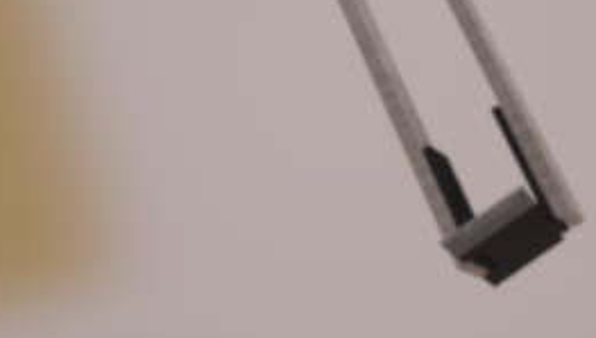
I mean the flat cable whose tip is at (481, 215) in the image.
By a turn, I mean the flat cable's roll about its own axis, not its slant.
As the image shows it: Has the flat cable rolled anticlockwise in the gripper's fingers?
yes
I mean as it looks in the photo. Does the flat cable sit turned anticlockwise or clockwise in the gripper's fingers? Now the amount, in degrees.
8° anticlockwise
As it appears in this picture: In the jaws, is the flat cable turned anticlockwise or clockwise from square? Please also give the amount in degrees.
8° anticlockwise
